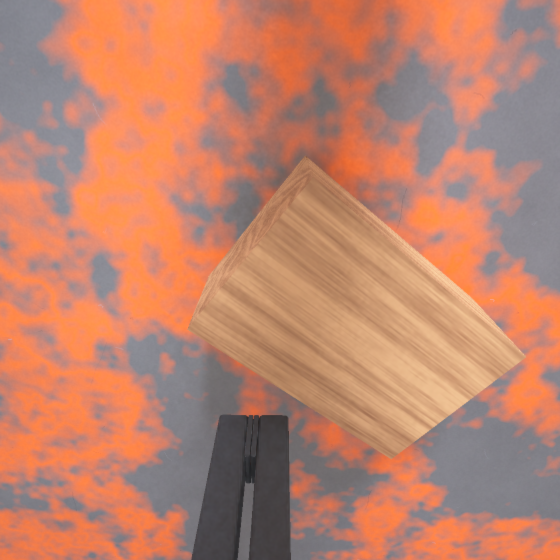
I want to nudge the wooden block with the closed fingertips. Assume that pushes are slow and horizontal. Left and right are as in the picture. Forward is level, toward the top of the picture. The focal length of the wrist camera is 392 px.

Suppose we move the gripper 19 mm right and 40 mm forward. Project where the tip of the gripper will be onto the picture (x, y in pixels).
[307, 341]

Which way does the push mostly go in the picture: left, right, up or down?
up

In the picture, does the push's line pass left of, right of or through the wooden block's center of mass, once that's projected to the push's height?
Left of it

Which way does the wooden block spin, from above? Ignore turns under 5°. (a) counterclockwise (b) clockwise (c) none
b

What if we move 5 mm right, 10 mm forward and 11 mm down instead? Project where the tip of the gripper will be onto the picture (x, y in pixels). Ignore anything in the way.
[269, 387]

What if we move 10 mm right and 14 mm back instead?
[281, 455]
